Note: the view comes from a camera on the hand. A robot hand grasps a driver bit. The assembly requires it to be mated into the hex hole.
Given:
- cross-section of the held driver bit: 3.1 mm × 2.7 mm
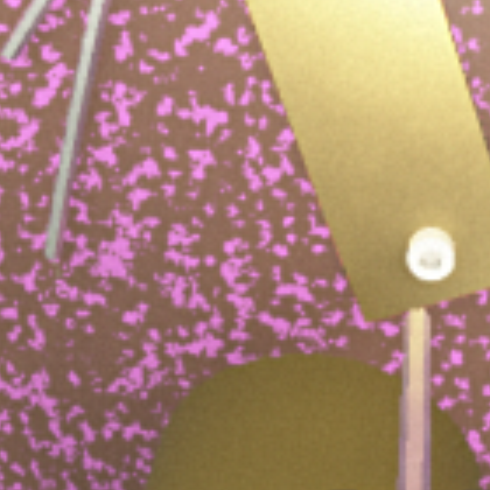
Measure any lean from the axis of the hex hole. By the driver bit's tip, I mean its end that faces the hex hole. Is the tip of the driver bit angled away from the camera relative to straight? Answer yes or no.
no
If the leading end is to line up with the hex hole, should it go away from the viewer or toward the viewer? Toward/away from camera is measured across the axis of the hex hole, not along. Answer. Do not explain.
away
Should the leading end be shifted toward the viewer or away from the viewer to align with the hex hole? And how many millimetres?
away, 3.6 mm
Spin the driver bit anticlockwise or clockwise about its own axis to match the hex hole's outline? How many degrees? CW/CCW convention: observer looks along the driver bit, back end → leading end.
Can't tell exactly from this view: somewhere between 4.0 degrees anticlockwise and 47.0 degrees anticlockwise. A closer look or another angle would help.
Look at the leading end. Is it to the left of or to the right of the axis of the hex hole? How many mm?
left, 1.4 mm
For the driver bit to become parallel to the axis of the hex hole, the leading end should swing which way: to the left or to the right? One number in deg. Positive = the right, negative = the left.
1.0
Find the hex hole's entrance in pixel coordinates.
(430, 261)
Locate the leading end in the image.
(417, 317)
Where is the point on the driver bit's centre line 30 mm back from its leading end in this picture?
(414, 468)
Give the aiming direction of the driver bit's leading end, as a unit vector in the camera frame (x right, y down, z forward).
[-0.03, -0.31, 0.95]
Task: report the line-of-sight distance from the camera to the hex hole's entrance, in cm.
14.5 cm
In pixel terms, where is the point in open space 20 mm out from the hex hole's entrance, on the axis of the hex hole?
(428, 322)
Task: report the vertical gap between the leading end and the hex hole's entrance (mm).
25.7 mm
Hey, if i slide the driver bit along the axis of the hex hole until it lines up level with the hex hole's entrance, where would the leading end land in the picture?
(422, 238)
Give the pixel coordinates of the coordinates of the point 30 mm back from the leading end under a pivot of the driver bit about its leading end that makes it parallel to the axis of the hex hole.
(409, 459)
